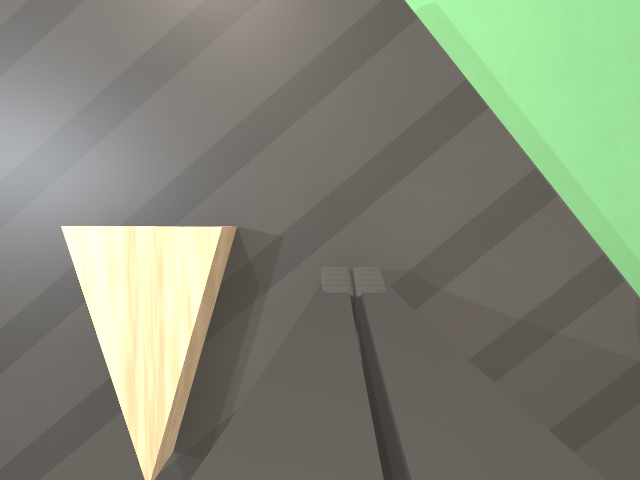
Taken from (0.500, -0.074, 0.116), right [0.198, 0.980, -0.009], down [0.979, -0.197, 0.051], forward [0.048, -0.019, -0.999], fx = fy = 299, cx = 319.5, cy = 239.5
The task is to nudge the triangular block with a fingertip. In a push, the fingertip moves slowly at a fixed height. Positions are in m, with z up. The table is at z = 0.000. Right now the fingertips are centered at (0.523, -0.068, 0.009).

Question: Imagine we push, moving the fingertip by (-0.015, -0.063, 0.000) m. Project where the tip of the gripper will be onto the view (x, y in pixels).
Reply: (172, 278)

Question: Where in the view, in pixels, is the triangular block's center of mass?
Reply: (157, 309)

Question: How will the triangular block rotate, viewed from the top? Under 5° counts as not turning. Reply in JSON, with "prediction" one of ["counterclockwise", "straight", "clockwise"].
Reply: {"prediction": "counterclockwise"}

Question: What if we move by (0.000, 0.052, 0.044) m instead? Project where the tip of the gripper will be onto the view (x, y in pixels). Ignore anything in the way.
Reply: (610, 279)
